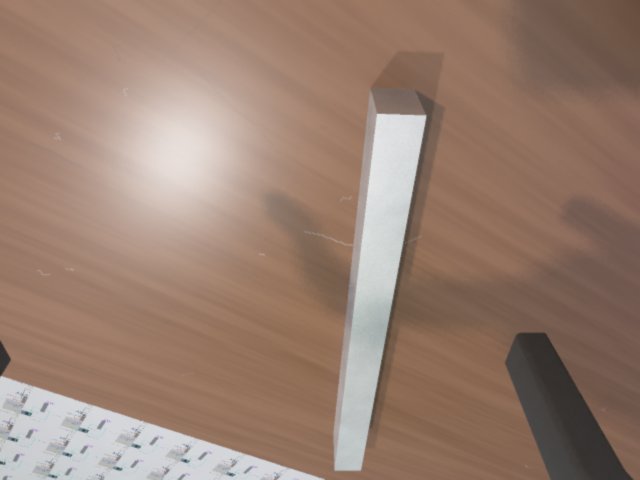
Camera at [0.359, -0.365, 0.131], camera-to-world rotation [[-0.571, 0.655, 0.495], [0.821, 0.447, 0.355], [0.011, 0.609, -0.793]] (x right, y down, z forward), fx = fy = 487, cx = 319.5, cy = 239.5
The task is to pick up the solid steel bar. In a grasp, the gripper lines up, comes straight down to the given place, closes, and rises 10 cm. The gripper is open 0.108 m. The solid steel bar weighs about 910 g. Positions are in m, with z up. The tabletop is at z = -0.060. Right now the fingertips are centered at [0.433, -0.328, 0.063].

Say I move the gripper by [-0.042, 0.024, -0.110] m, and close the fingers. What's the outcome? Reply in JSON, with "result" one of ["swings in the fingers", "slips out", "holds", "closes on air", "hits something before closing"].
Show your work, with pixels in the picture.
Open fingertips: [253, 73] and [546, 79]
Their height above the table: 0.013 m
Way in: clear.
Between the pads: nothing. They close 0.004 m to the side of it.
Answer: {"result": "closes on air"}

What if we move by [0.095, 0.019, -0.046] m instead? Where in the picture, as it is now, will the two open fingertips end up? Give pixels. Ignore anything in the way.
[53, 402] and [325, 403]

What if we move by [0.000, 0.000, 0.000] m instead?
[3, 345] and [509, 349]

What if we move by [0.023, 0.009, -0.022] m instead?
[55, 342] and [443, 345]
